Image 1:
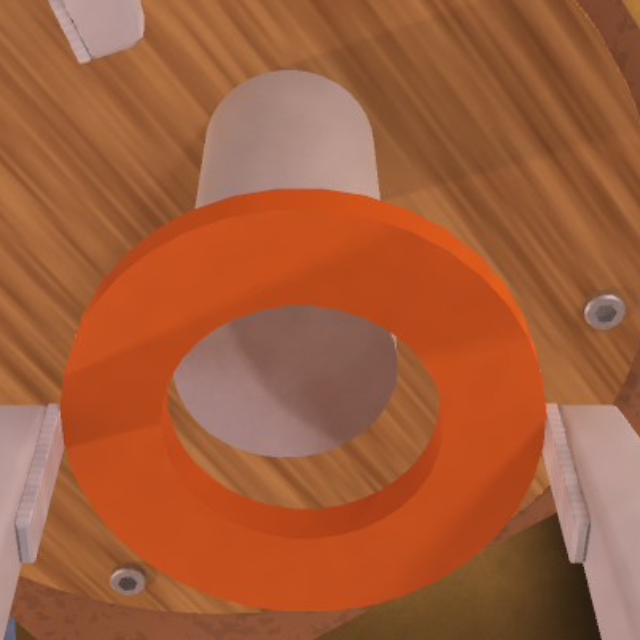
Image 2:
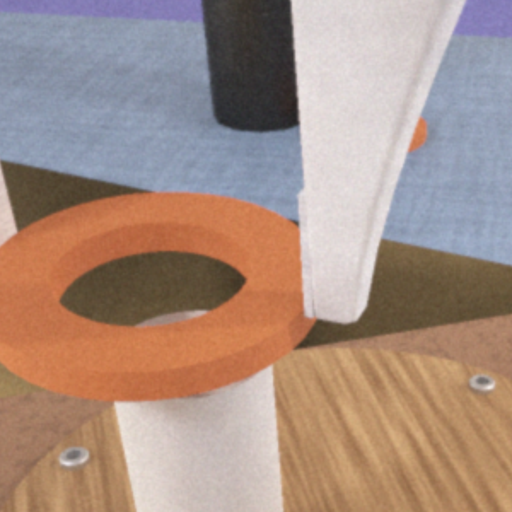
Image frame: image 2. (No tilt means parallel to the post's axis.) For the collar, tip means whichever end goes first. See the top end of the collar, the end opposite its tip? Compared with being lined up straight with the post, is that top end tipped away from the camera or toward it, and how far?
Toward the camera, 3 degrees.
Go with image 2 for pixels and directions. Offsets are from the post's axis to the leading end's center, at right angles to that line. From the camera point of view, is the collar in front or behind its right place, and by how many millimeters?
In front, 2.1 mm
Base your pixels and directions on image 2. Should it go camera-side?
No.
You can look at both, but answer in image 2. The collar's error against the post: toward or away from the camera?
Toward
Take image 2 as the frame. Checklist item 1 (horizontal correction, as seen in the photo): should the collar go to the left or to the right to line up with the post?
Right
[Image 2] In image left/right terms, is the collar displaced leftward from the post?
Yes
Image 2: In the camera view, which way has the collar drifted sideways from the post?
To the left
